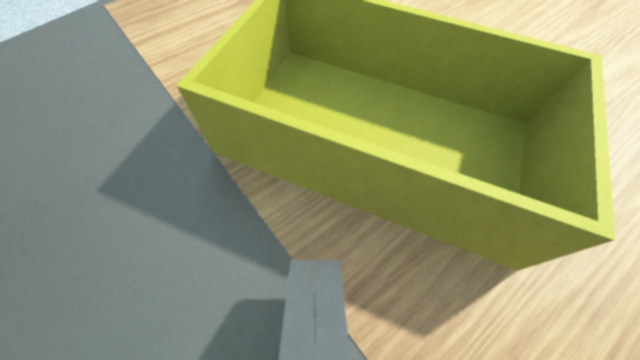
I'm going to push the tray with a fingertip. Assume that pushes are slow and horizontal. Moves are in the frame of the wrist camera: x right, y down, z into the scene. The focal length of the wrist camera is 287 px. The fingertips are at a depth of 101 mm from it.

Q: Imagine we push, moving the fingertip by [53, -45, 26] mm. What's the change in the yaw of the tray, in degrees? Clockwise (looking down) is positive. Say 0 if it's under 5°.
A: -26
